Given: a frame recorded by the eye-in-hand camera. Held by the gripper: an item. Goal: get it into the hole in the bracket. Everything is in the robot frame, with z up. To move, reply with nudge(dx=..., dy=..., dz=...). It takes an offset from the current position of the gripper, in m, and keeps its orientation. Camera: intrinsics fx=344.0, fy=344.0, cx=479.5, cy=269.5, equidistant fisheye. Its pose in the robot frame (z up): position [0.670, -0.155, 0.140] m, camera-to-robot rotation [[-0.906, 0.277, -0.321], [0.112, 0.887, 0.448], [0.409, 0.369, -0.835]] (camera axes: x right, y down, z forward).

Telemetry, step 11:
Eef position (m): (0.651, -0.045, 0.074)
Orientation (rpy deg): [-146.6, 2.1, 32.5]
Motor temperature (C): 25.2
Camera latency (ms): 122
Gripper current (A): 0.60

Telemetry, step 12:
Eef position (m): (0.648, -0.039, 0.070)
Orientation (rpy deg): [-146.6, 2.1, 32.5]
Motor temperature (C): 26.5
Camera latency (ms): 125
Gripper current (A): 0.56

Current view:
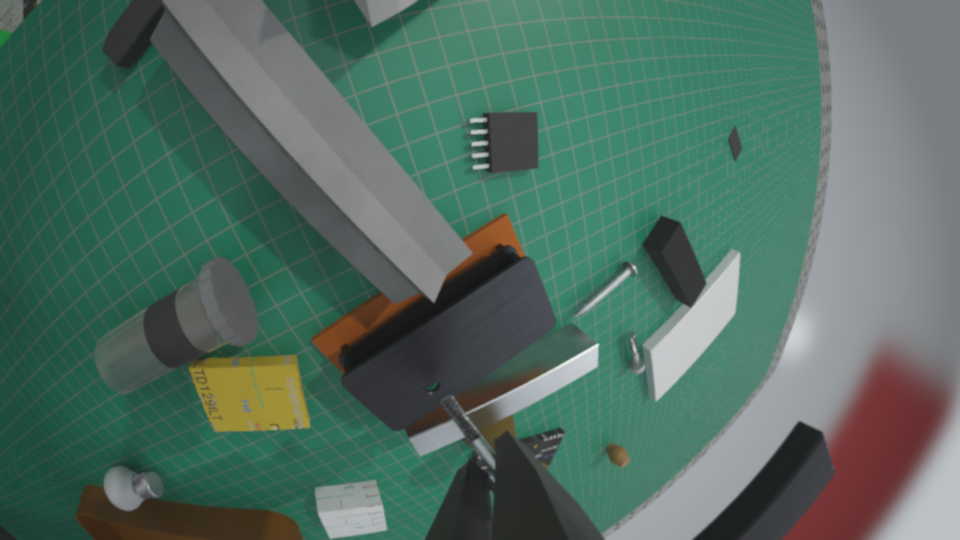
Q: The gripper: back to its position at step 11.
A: nudge(dx=0.003, dy=-0.006, dz=0.004)
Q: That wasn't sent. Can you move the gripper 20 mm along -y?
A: nudge(dx=0.000, dy=-0.020, dz=0.000)
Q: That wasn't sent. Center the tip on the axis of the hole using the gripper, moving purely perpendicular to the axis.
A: nudge(dx=0.003, dy=0.000, dz=0.000)
